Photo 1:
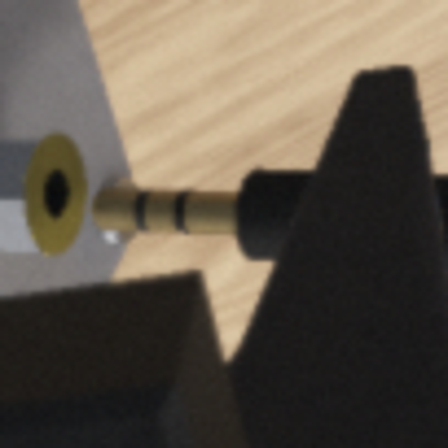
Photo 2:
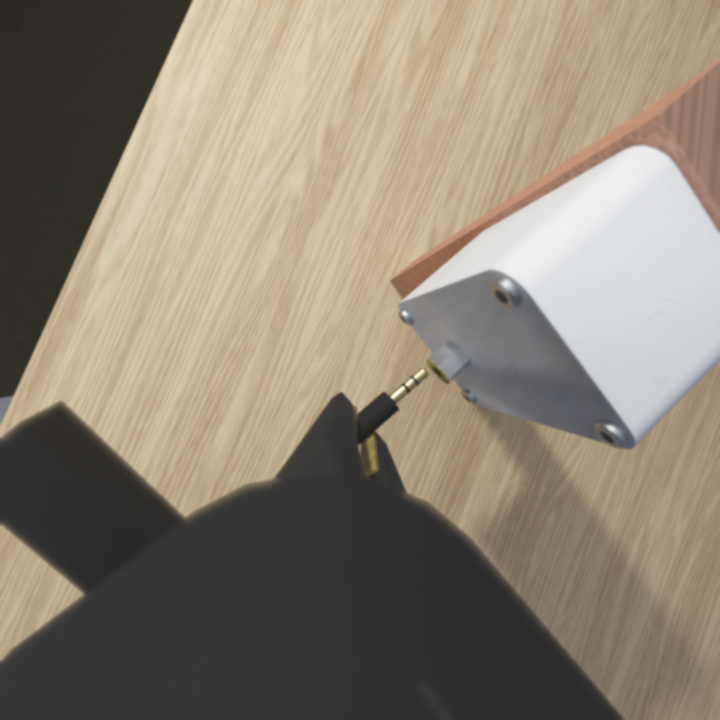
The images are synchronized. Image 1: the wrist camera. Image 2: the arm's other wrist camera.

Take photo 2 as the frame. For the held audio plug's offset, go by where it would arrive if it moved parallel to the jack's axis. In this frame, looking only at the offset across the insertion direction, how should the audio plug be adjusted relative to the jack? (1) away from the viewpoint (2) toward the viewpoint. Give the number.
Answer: 2
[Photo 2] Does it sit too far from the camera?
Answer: Yes.
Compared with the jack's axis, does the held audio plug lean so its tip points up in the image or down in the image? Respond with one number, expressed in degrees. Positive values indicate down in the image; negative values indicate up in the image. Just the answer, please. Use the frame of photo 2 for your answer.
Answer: 1
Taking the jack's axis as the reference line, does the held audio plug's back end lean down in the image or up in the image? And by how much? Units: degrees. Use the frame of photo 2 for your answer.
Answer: 1° up
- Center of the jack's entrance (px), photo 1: [56, 193]
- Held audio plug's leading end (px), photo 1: [98, 208]
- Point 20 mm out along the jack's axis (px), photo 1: [282, 195]
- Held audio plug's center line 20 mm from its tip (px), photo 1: [323, 217]
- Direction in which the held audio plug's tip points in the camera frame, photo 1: [-0.94, 0.01, 0.34]
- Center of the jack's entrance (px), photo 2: [437, 371]
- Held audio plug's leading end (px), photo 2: [425, 371]
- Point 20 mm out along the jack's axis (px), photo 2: [389, 415]
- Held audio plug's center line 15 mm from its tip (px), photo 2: [388, 402]
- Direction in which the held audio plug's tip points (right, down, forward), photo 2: [0.76, -0.63, 0.15]
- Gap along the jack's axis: 2.5 mm
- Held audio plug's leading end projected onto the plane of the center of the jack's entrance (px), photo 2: [431, 365]
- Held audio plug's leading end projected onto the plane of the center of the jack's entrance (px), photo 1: [71, 208]
